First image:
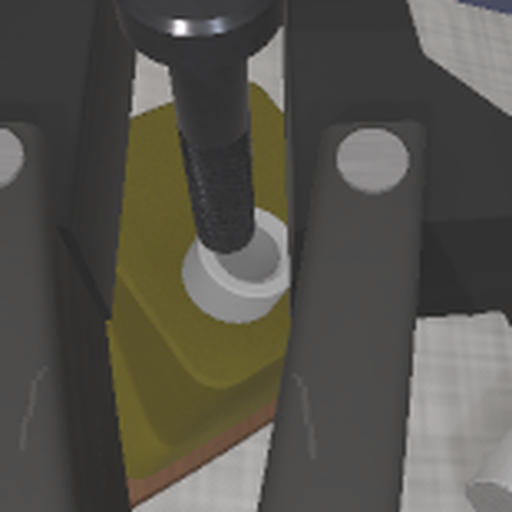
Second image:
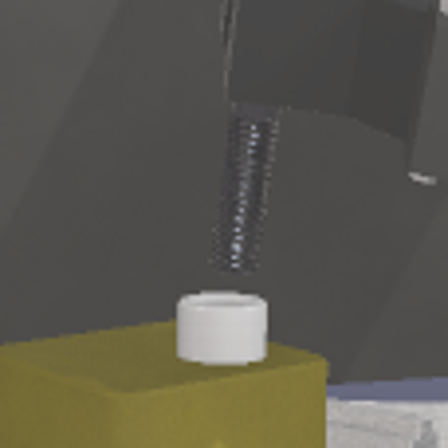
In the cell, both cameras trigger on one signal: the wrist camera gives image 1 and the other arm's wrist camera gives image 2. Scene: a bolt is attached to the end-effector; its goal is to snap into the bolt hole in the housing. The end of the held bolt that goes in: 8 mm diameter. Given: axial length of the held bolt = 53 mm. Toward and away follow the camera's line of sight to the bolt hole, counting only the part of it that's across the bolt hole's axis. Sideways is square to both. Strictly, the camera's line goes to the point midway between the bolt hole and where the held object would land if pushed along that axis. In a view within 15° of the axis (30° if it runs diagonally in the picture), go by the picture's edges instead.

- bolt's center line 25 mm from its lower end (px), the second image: (253, 126)
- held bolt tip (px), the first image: (225, 228)
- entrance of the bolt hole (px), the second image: (222, 300)
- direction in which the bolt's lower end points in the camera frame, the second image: [-0.08, 0.87, 0.49]

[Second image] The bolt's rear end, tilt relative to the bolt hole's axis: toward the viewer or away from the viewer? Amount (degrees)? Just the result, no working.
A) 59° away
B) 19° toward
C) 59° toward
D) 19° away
B

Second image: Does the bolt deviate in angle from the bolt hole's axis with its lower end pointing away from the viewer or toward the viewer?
away
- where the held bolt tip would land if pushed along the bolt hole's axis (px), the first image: (211, 253)

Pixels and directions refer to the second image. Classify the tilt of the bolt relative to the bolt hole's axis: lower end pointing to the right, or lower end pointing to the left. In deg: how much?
left, 6°

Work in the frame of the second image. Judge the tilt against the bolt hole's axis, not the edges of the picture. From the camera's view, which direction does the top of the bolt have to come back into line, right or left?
Left
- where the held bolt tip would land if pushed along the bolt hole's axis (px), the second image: (233, 306)
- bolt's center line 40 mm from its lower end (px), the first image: (206, 48)

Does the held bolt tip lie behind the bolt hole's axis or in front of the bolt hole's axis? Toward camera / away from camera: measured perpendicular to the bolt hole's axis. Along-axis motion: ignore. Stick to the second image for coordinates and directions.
in front

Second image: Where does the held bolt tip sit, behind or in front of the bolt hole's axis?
in front
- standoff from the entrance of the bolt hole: 7 mm
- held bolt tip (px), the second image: (233, 264)

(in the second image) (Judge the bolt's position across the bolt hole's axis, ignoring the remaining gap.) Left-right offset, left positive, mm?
-2 mm

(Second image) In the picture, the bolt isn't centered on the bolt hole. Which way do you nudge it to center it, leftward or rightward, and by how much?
Leftward, 2 mm
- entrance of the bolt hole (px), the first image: (250, 248)

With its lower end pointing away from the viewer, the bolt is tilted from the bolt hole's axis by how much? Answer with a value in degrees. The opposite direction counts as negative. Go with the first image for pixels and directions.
14
